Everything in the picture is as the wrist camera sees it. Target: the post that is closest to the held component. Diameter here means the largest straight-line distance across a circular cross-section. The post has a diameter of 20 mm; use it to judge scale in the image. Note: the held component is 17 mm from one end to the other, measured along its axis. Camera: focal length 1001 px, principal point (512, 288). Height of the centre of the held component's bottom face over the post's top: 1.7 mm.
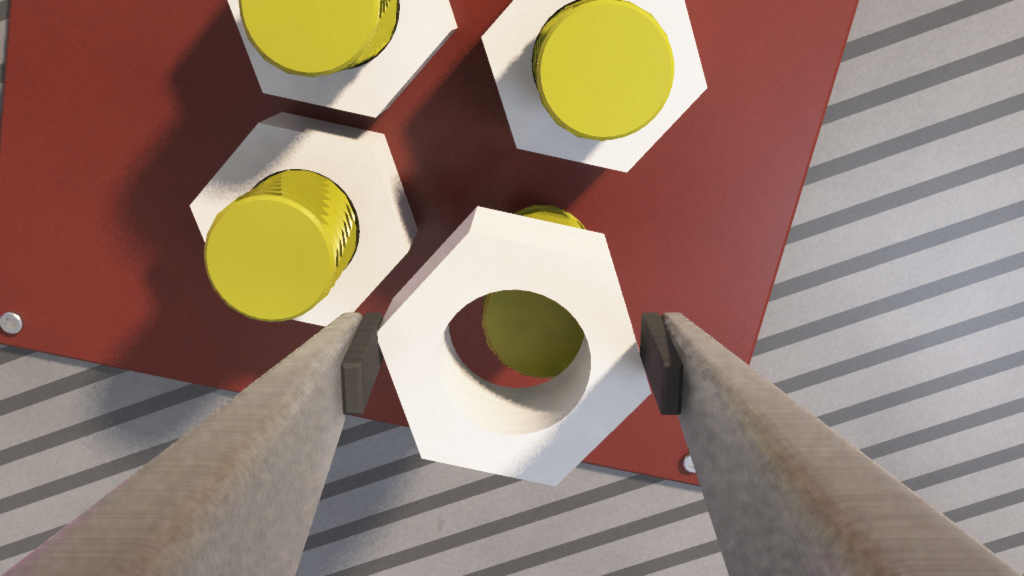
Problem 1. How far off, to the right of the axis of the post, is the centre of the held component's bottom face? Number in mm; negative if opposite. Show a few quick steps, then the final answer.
Leading end at (516, 323), post at (546, 319)
Gap along the axis ≈ 1.7 mm
Pushed straight on, it lands at (516, 320)
Its miss has a component of 29.9 px to the left
Scale that way ≈ 6.72 px/mm
Offset = 29.9 / 6.72 = 4.4 mm
Answer: -4.4
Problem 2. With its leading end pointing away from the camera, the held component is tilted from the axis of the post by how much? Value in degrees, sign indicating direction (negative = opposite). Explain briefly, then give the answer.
If it were straight, the held component would be seen about 18° from end-on
It's seen about 18° from end-on
Its tail end leans 18 - 18 = 0°
Answer: 0
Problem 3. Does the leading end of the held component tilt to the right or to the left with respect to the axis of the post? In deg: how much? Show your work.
Leading end at (516, 323)
10 mm back along its center line: (515, 346)
If it were straight, that would be at (516, 346)
The difference has a component of 1.3 px to the left
At about 7.27 px/mm, that's 1.3 / 7.27 = 0.2 mm
Its tail end leans asin(0.2 / 10) = 1° that way, so its leading end points to the right
Answer: 1° right
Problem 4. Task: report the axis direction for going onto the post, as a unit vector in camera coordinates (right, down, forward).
[0.01, -0.27, 0.96]
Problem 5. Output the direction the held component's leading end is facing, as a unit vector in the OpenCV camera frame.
[0.03, -0.27, 0.96]
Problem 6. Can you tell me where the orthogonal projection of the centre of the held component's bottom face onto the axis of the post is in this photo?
(547, 322)
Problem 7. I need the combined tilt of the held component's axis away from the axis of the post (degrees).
1
